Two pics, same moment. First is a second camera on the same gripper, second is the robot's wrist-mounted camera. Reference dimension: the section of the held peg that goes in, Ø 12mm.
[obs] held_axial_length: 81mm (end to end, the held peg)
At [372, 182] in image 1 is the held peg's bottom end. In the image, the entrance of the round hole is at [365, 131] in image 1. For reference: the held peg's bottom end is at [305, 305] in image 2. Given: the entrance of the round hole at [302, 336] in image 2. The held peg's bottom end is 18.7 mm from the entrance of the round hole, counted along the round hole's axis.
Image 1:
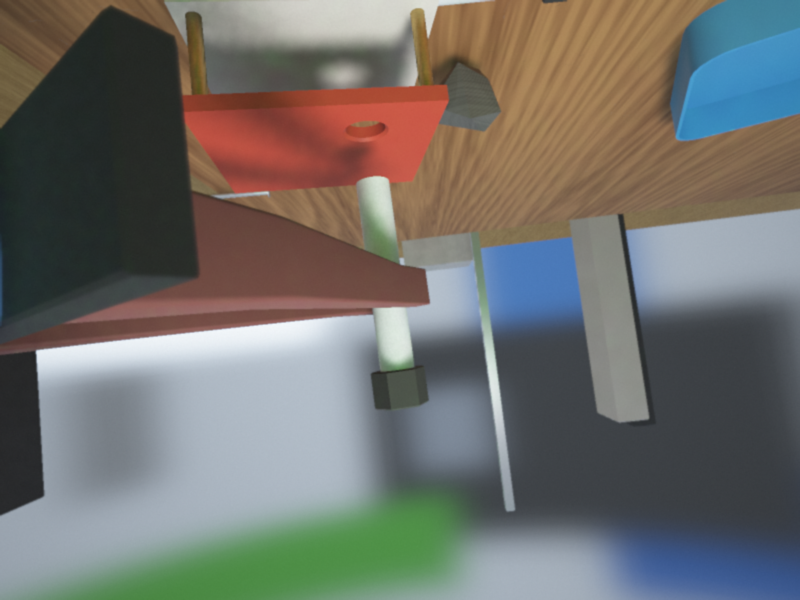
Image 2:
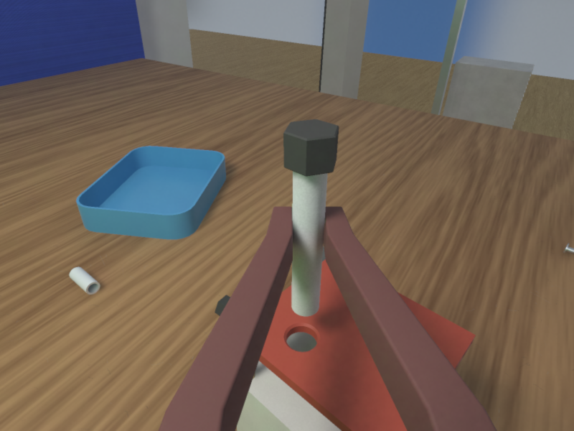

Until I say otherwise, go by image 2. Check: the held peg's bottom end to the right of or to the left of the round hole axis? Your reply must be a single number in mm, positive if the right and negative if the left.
1

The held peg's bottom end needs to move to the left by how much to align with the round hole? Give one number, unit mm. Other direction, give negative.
1
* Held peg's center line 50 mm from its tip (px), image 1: [390, 318]
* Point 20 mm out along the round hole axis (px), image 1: [371, 185]
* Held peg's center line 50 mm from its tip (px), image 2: [308, 208]
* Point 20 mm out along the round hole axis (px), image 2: [304, 306]
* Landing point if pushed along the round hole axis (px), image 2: [303, 334]
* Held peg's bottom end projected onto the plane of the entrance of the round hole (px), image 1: [366, 133]

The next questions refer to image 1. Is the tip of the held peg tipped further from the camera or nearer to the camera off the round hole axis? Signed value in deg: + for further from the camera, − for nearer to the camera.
1
